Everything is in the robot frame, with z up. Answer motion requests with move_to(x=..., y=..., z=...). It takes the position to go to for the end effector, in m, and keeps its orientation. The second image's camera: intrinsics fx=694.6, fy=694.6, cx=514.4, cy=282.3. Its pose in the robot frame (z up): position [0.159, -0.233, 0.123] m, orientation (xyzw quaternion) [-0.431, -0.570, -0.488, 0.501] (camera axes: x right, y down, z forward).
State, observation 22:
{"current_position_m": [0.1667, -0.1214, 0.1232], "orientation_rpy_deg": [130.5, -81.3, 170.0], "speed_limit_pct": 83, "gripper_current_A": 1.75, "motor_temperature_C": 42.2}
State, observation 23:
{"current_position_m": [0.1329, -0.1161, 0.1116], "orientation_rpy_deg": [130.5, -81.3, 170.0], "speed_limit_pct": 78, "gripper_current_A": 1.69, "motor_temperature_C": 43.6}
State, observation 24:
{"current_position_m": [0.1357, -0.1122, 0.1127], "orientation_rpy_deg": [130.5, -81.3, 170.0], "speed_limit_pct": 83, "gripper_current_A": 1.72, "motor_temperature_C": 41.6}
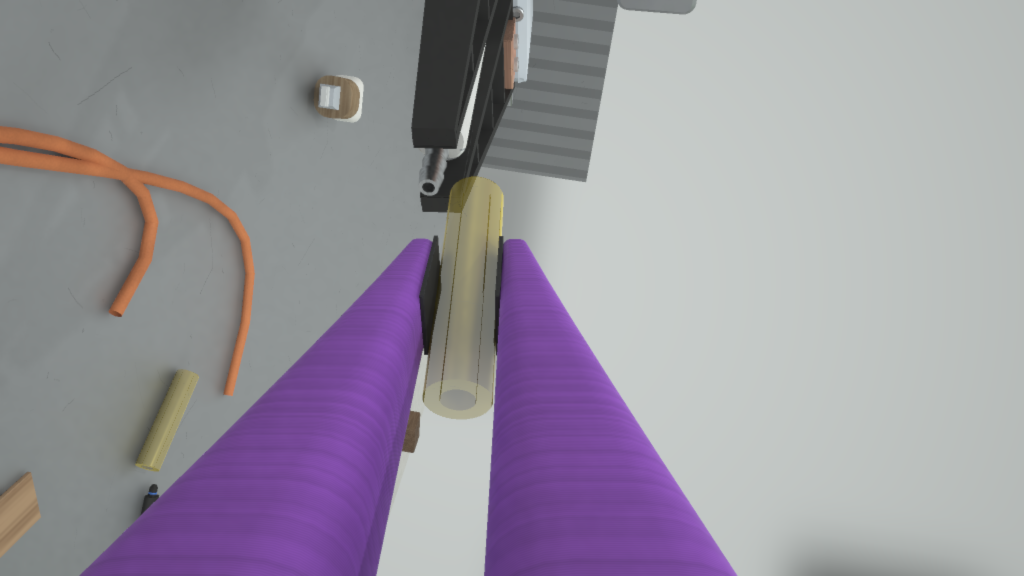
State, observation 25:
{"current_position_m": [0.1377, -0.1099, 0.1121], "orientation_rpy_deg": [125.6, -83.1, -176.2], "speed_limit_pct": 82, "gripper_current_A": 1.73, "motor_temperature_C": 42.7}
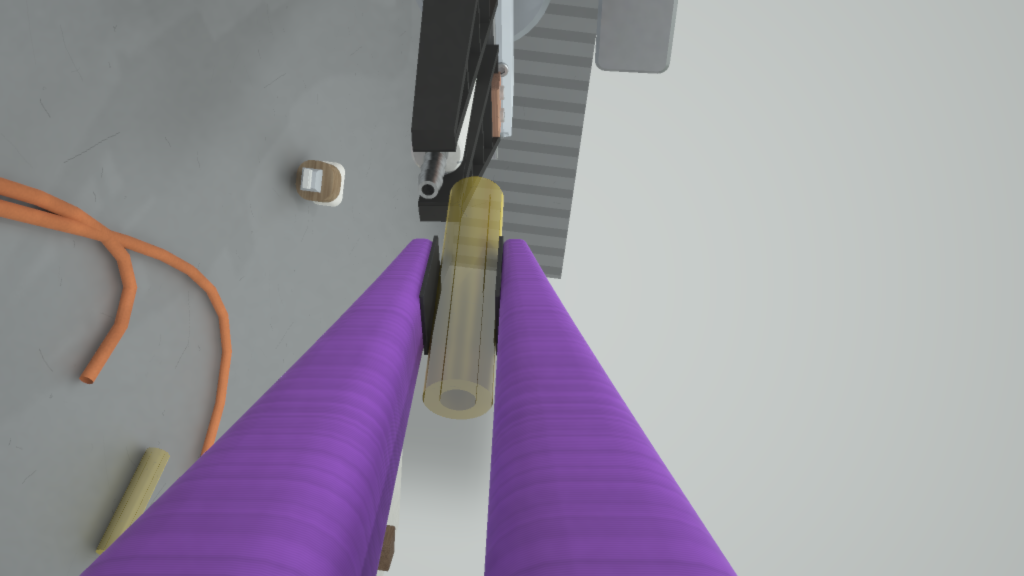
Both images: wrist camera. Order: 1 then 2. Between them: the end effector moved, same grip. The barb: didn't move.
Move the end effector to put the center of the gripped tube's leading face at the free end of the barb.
move_to(x=0.1371, y=-0.1088, z=0.1020)
